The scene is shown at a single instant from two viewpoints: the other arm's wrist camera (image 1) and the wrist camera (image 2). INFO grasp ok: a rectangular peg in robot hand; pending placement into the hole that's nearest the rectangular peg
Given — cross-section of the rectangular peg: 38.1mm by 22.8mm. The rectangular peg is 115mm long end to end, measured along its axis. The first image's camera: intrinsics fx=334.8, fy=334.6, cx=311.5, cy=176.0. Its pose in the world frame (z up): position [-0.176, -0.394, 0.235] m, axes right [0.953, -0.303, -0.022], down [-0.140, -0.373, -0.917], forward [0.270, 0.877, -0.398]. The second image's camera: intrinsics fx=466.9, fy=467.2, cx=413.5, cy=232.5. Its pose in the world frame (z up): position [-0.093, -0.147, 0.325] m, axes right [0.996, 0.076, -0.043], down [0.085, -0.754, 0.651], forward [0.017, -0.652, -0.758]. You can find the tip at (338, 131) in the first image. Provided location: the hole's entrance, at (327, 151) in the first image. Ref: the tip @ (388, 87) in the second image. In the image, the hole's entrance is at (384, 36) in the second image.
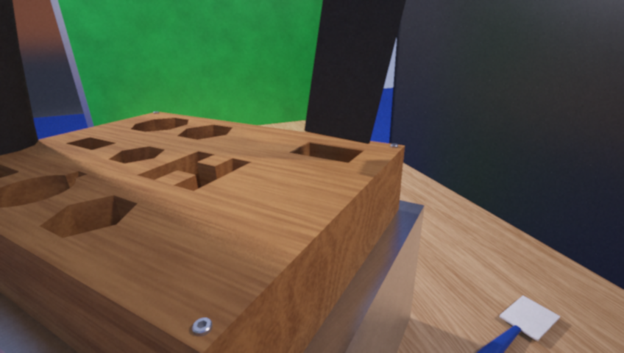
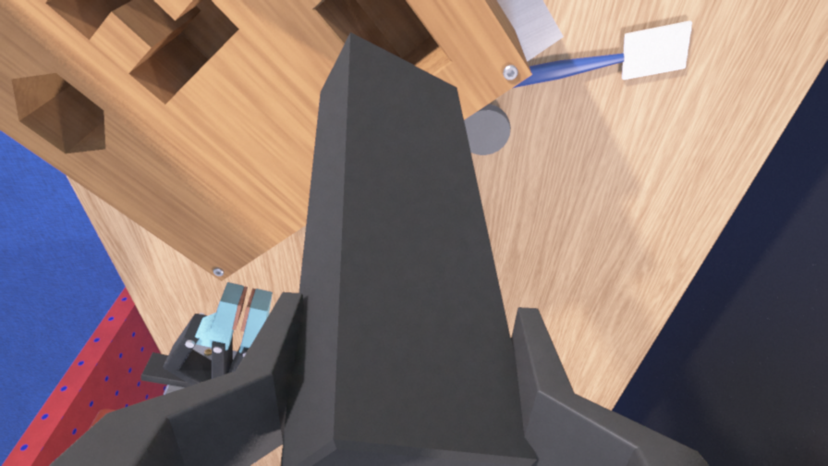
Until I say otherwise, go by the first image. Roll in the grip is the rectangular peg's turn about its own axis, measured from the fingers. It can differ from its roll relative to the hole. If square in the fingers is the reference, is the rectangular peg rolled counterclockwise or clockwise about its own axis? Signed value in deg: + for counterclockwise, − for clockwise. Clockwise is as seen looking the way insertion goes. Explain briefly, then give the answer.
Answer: Across its tip, its midline runs from (308, 125) to (367, 137)
Square in the fingers, that would run from (310, 131) to (364, 131)
So it's rolled about 29° clockwise
So: -29

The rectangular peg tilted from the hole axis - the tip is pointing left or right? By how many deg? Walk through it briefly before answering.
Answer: Tip at (338, 131)
50 mm back along its center line: (355, 44)
If it were straight, that would be at (339, 42)
The difference has a component of 16.0 px right
At about 1.88 px/mm, that's 16.0 / 1.88 = 8.5 mm
Its rear end leans asin(8.5 / 50) = 10° that way, so its tip points left
So: Left, 10°

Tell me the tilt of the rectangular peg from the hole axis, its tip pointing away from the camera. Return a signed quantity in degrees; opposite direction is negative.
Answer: 6

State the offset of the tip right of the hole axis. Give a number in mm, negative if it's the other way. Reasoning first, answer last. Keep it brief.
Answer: Tip at (338, 131), hole at (327, 151)
Gap along the axis ≈ 15.8 mm
Pushed straight in, it lands at (338, 155)
Its miss has a component of 11.0 px right
Scale that way ≈ 1.58 px/mm
Offset = 11.0 / 1.58 = 7.0 mm
So: 7.0

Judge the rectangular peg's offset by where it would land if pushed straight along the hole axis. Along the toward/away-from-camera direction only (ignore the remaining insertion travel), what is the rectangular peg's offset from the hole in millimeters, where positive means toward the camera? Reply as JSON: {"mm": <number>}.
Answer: {"mm": 9.0}

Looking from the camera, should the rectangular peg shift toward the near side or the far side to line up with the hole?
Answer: Far side

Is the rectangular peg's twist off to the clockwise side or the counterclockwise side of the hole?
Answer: counterclockwise
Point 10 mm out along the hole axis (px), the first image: (327, 136)
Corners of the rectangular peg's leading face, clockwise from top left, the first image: (311, 119), (368, 130), (367, 144), (305, 131)
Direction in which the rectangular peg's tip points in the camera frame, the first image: [-0.14, 0.85, 0.50]
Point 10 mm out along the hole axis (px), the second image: (381, 46)
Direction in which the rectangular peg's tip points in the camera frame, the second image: [-0.07, -0.77, 0.63]
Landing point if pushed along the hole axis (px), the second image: (392, 69)

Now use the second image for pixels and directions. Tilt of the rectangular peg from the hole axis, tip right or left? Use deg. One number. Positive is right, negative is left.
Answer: -9
